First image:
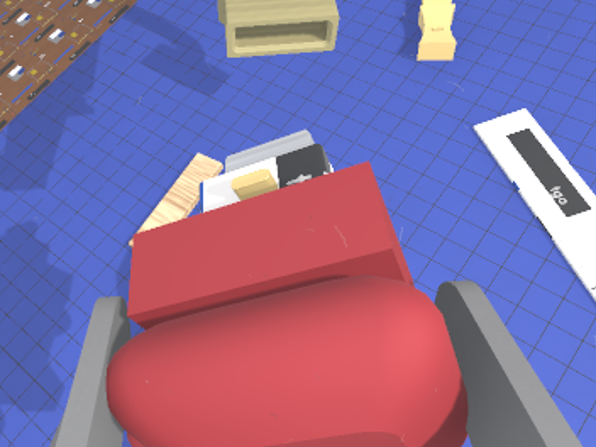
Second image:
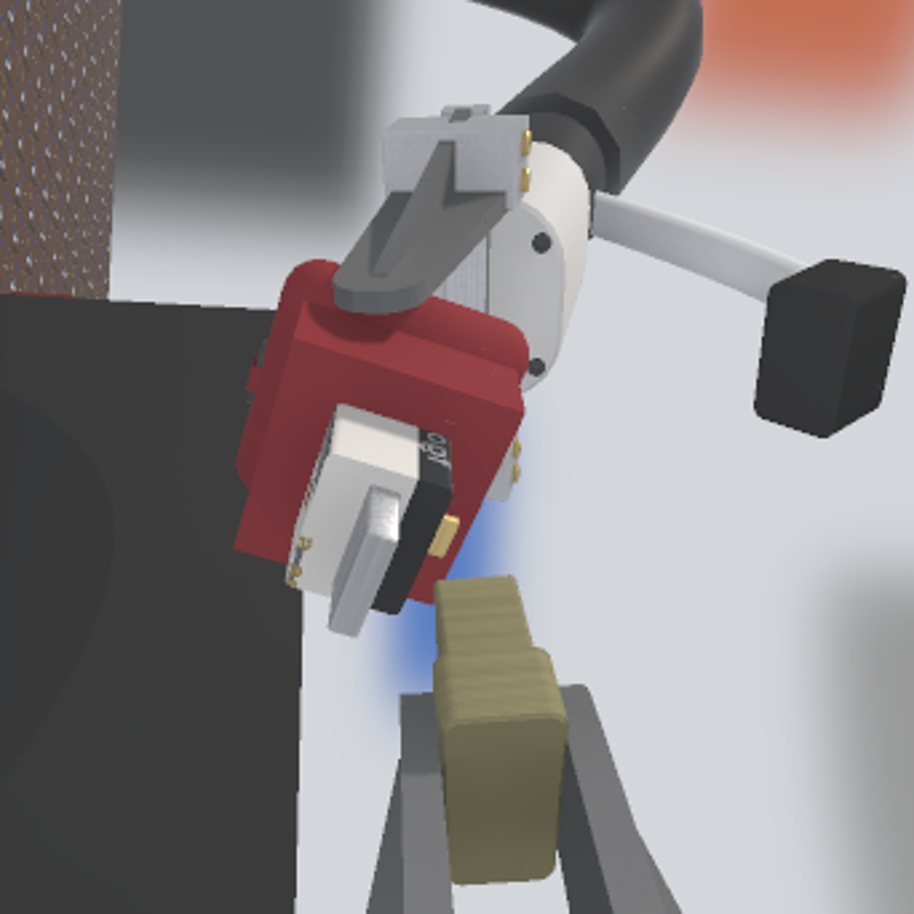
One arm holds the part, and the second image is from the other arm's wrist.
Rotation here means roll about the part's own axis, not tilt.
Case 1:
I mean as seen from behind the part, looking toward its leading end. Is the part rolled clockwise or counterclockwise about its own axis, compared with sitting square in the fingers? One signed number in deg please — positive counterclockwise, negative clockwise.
+22
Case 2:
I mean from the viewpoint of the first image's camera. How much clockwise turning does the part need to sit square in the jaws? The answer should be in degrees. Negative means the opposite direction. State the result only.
+22
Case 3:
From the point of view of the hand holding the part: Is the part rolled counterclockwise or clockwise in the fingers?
Counterclockwise
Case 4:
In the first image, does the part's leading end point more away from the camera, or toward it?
Away
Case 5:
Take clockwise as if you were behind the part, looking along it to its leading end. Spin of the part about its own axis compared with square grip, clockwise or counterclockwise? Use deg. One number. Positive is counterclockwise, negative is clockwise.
+22
